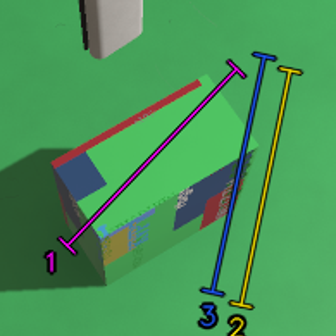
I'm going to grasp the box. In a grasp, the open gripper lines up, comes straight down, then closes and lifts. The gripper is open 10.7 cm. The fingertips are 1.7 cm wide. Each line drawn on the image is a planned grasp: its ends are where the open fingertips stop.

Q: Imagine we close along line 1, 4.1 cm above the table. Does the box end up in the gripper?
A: Yes
